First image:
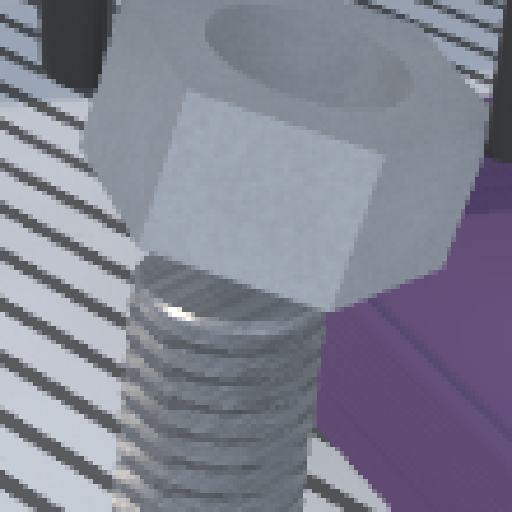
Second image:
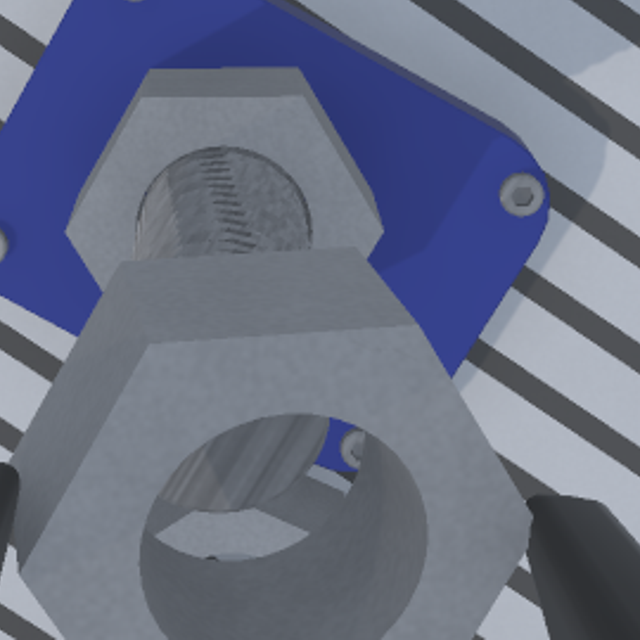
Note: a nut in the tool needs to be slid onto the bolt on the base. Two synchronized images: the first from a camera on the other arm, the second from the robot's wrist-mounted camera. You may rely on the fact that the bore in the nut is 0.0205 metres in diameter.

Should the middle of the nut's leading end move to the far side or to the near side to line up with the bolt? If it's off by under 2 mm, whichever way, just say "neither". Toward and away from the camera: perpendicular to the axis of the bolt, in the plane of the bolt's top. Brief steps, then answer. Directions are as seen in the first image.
The first image: leading end at (258, 209), bolt at (230, 278)
The second image: leading end at (239, 443), bolt at (217, 411)
Let g be the gap along the axis, d the offset away from the first image's camera, and s the offset to the right in the first image
s ≈ 2.0 mm
In the first image it looks 7.0 mm out along the axis: 0.9 g + 0.44 d = 7.0
In the second image it looks 2.4 mm out along the axis: 0.4 g - 0.91 d - 0.13 s = 2.4
Solving: g = 7.6 mm, d = 0.4 mm
Final answer: neither
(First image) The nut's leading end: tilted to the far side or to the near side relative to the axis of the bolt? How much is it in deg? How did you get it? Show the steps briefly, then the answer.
Leading end at (258, 209)
10 mm back along its center line: (287, 120)
If it were straight, that would be at (268, 114)
The difference has a component of 1.6 px to the near side
At about 4.06 px/mm, that's 1.6 / 4.06 = 0.4 mm
Its rear end leans asin(0.4 / 10) = 2° that way, so its leading end points to the far side
Final answer: 2° to the far side
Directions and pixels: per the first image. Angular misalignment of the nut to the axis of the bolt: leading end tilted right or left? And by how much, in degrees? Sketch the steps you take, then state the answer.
Leading end at (258, 209)
10 mm back along its center line: (287, 120)
If it were straight, that would be at (268, 114)
The difference has a component of 19.4 px right
At about 10.53 px/mm, that's 19.4 / 10.53 = 1.8 mm
Its rear end leans asin(1.8 / 10) = 10° that way, so its leading end points left
Final answer: 10° left
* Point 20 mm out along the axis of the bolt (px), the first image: (250, 91)
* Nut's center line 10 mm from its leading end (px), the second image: (265, 503)
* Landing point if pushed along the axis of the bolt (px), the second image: (239, 404)
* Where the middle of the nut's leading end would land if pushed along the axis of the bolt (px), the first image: (251, 279)
